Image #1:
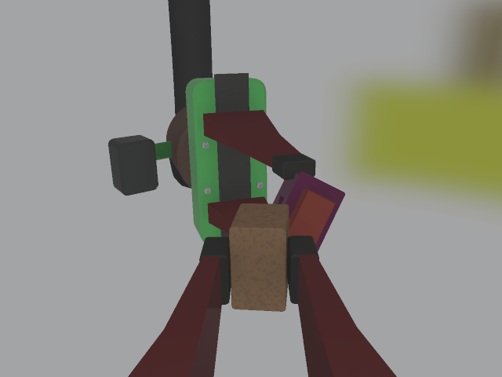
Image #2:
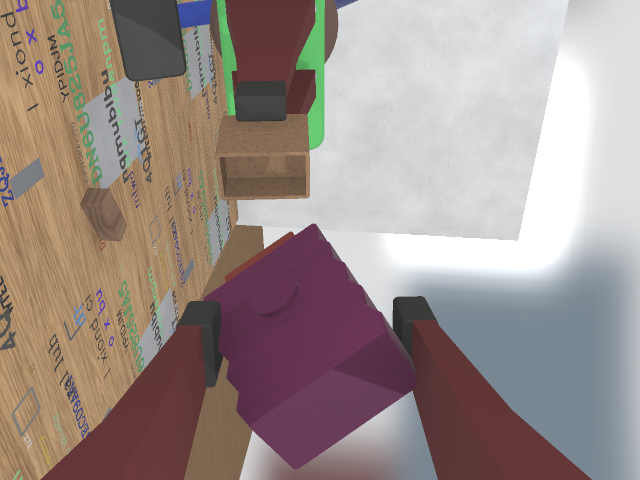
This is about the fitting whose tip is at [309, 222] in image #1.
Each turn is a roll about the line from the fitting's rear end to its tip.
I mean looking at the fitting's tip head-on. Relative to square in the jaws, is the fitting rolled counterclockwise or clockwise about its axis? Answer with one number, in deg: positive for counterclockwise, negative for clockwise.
-29
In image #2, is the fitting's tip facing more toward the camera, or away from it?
away
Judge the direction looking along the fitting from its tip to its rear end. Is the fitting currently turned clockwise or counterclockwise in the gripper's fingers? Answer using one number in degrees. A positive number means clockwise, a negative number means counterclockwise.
+29
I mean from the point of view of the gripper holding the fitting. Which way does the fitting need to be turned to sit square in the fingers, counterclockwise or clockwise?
clockwise
